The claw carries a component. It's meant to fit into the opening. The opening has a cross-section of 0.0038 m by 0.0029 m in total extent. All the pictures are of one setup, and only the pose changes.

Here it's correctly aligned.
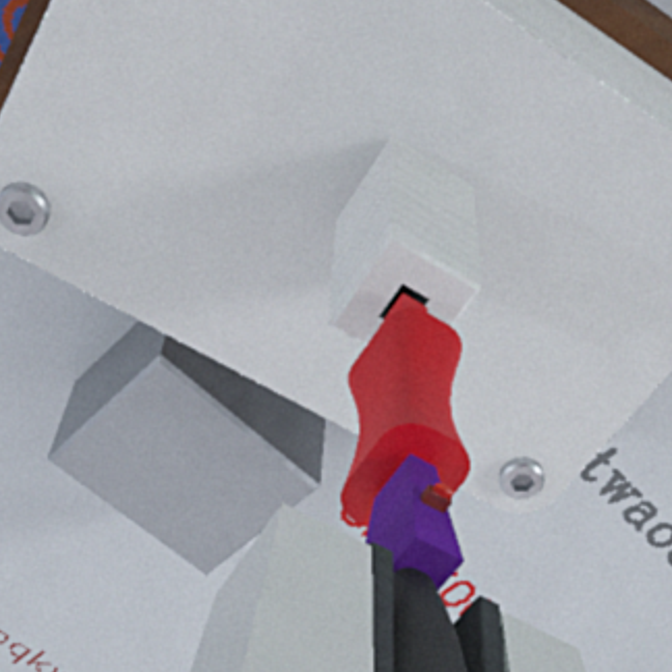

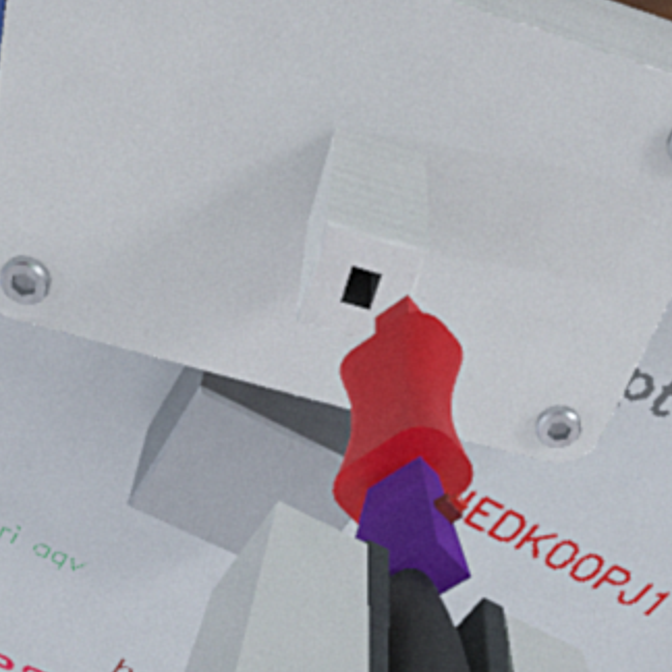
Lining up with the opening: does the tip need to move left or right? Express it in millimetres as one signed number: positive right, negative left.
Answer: -3.5
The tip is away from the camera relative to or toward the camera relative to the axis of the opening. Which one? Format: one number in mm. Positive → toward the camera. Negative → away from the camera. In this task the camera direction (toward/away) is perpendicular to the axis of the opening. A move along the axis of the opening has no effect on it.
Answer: 0.4
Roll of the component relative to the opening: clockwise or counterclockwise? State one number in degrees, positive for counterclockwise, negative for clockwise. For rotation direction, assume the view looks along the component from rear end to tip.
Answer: -34
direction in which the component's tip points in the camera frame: [0.00, -0.64, 0.77]

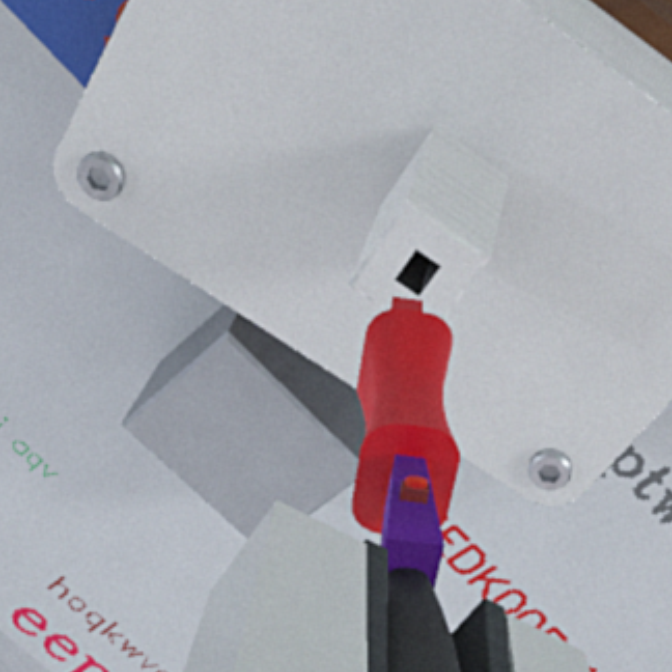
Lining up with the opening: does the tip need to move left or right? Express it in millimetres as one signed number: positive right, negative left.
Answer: 0.0
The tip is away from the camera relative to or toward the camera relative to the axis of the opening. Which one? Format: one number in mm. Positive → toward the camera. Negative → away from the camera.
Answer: 1.1
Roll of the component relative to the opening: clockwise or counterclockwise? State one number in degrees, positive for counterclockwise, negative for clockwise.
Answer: 24
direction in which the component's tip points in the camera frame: [0.00, -0.64, 0.77]

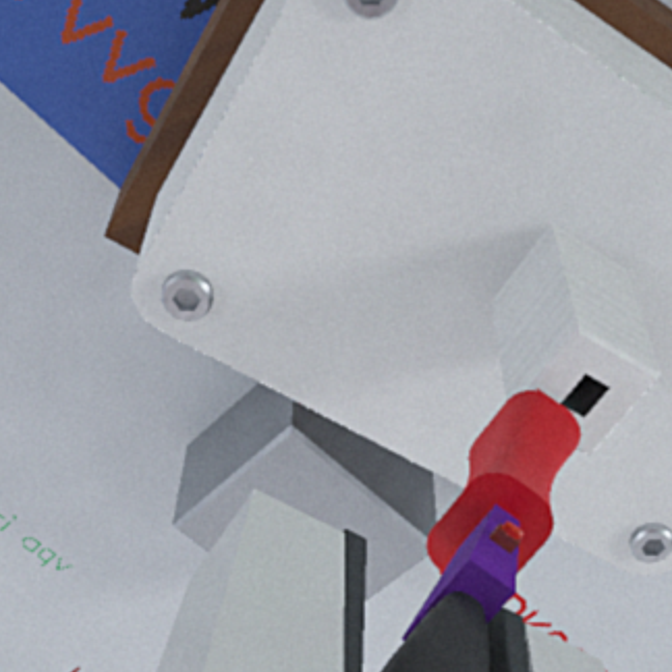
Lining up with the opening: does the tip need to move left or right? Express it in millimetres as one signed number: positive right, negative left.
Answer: 4.3
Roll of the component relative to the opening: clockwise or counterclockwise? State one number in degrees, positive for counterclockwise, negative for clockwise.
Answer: 0
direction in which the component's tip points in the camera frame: [0.24, -0.47, 0.85]

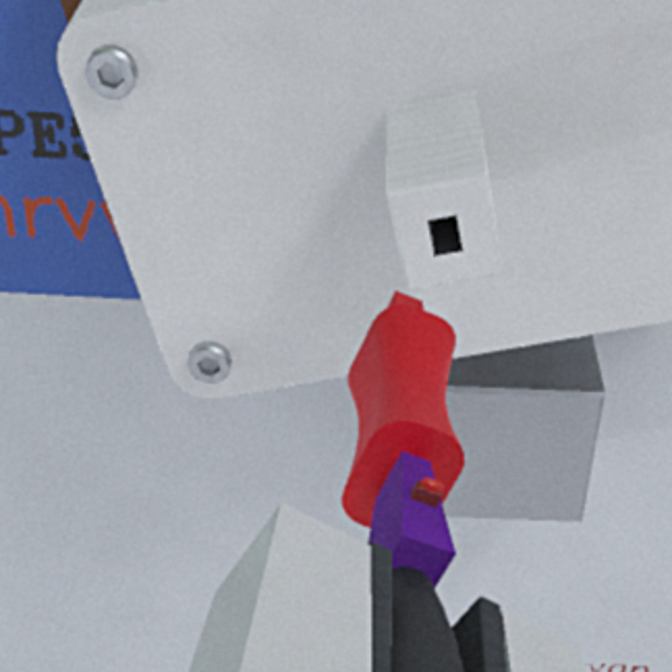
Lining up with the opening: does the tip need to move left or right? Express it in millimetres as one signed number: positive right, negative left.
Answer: 4.2
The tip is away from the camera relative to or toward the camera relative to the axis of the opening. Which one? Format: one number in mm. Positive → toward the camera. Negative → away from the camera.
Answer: 0.4
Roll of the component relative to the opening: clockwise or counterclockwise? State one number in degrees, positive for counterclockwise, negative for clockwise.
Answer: -35
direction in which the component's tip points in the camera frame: [0.00, -0.65, 0.76]

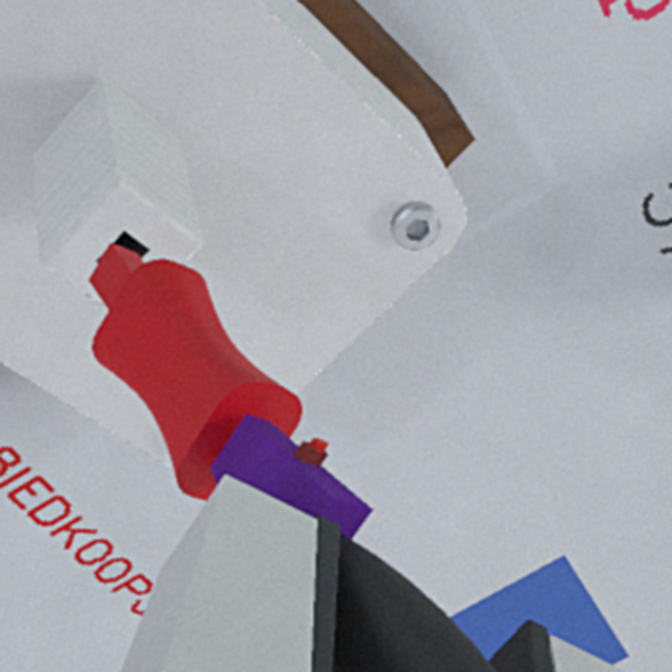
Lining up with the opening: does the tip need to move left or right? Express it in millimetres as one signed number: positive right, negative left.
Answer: 1.0
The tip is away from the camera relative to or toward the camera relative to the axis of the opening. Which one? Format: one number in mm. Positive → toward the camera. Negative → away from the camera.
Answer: 3.1
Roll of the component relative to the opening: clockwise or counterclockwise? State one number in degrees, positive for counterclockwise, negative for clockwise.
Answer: 9
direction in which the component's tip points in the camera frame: [-0.49, -0.64, 0.59]

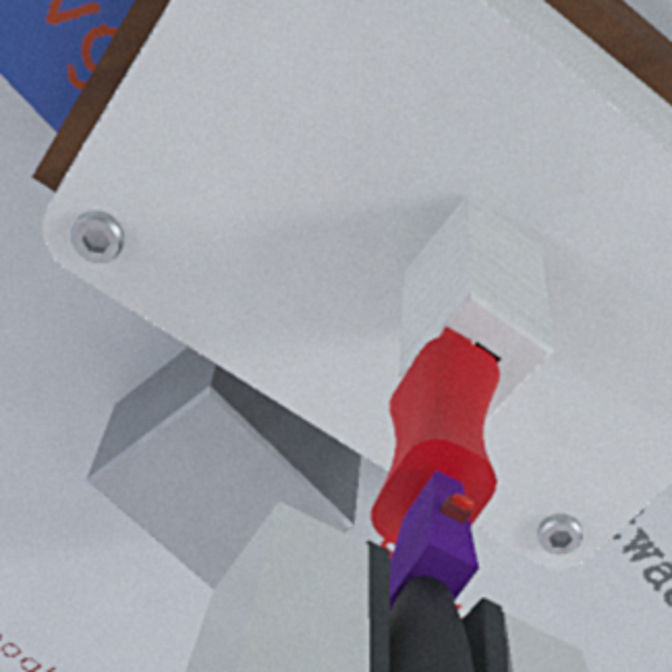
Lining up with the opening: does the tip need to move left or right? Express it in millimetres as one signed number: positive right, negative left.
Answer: 2.4
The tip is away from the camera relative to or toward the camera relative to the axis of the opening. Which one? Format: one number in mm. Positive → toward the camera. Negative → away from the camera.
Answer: 1.9
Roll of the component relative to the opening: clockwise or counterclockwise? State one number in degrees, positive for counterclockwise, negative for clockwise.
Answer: 8
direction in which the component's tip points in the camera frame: [0.08, -0.59, 0.81]

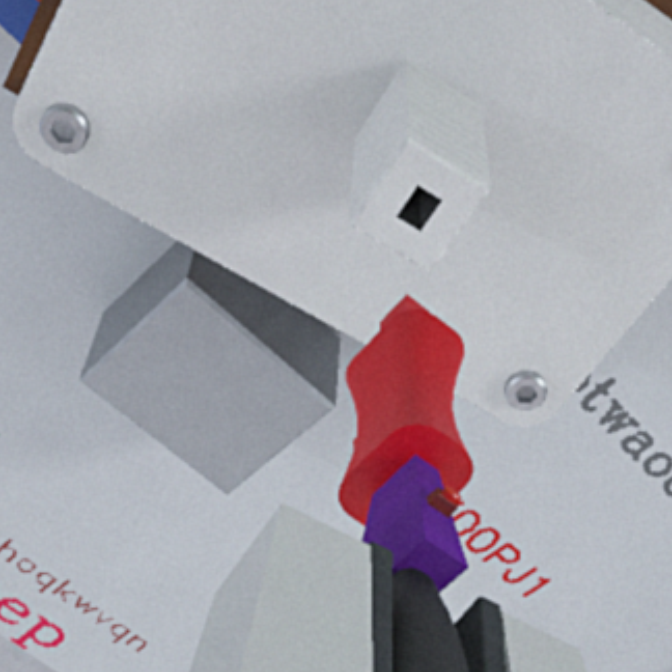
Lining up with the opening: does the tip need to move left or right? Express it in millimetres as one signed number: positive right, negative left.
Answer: 1.4
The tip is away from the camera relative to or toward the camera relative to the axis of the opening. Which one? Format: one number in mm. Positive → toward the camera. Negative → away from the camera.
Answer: -2.0
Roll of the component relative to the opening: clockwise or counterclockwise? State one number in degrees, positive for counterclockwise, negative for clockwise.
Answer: -8
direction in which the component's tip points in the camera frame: [0.00, -0.64, 0.77]
